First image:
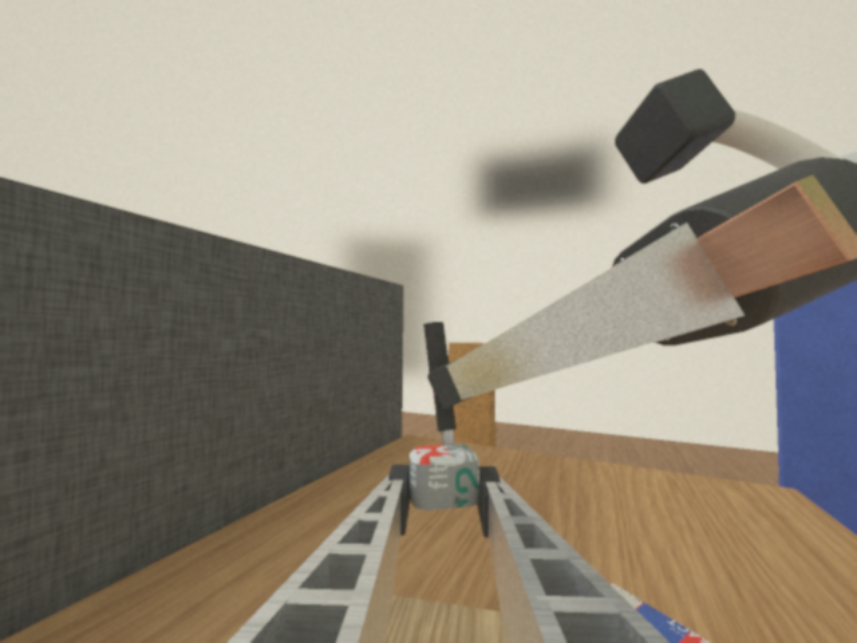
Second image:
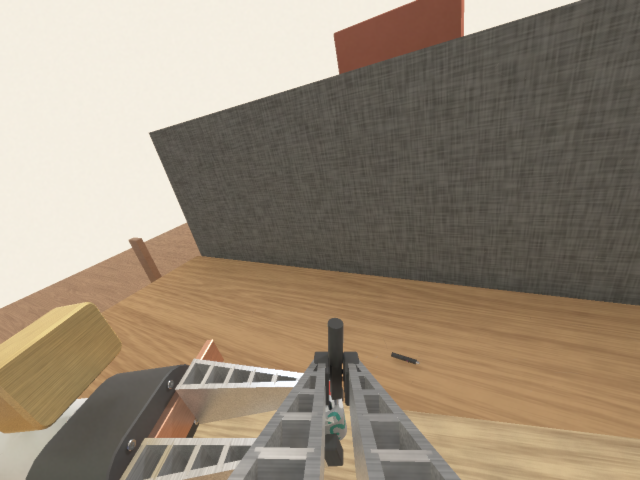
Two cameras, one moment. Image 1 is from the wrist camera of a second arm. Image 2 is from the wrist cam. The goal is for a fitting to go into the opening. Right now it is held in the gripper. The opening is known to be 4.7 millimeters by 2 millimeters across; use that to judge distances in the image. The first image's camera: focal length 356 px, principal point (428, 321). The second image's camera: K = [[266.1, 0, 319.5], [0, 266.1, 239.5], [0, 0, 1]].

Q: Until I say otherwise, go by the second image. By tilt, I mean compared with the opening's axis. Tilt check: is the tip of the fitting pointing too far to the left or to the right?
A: left
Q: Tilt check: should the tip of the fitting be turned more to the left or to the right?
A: right
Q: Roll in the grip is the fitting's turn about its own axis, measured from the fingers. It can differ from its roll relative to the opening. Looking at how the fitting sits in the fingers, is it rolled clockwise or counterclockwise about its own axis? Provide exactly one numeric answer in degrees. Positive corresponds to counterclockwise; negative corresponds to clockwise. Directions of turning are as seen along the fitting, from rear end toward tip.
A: 8
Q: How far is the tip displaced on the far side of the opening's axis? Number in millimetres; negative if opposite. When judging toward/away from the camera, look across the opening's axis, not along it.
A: 0.9
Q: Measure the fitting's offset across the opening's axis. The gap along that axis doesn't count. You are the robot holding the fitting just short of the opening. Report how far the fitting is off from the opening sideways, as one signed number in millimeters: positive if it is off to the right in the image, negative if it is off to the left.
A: +3.2 mm
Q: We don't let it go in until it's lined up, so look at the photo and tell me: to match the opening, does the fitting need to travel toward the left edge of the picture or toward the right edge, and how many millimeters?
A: Toward the left edge, 3.2 mm
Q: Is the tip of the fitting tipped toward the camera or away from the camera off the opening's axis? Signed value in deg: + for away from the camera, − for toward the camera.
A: -5
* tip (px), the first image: (448, 444)
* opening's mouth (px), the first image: (453, 447)
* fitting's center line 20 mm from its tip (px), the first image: (441, 388)
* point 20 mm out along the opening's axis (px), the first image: (452, 391)
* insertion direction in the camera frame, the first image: [0.01, 1.00, -0.08]
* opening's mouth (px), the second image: (330, 405)
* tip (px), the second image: (335, 401)
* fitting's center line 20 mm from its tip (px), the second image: (335, 369)
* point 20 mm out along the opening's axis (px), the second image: (323, 377)
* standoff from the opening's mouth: 0.6 mm
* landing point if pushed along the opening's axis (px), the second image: (336, 402)
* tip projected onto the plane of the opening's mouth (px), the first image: (448, 445)
